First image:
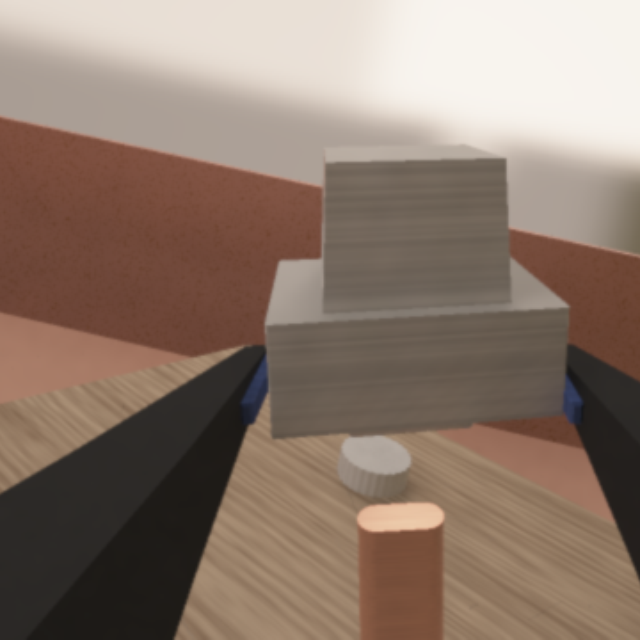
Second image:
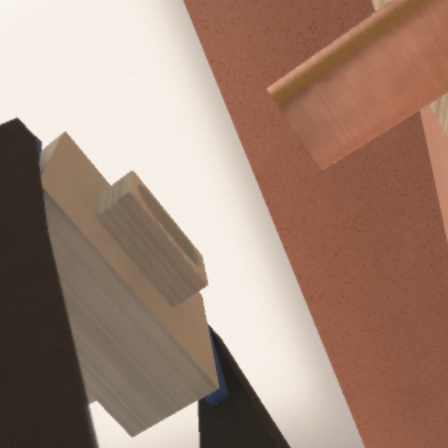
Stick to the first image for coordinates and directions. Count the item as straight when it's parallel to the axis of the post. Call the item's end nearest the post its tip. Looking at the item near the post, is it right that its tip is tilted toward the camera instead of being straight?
No
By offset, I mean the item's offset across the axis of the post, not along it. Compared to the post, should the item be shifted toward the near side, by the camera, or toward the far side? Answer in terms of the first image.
Toward the far side, 7.7 mm.
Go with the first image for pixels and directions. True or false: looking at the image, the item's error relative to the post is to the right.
True
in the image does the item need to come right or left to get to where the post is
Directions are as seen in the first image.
left
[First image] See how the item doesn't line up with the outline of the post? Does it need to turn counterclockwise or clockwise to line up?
clockwise
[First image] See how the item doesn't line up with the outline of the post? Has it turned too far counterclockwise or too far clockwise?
counterclockwise
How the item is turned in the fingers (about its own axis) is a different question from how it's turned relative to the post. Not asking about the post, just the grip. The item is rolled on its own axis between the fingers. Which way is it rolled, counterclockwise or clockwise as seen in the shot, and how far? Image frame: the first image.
Counterclockwise, 8°
